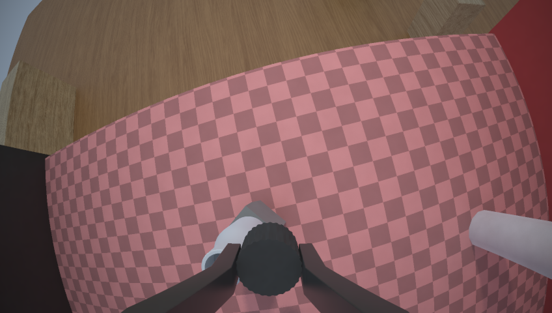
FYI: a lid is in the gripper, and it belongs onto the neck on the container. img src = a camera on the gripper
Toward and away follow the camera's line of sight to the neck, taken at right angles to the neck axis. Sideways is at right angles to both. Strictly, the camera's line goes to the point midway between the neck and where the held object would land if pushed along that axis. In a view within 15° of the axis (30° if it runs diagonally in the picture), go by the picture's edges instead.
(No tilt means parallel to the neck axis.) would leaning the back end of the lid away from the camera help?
no
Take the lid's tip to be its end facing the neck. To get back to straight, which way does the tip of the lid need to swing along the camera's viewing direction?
Away from the camera
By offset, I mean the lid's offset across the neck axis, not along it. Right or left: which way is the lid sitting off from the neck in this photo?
right
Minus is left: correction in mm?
-18.0 mm
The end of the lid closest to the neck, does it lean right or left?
It leans left.
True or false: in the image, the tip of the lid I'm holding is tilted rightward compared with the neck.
False
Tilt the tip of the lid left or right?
Right
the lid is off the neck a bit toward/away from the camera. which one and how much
toward, 30.3 mm
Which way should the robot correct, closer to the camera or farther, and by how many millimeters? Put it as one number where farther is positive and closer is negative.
+30.3 mm
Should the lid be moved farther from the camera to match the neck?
Yes
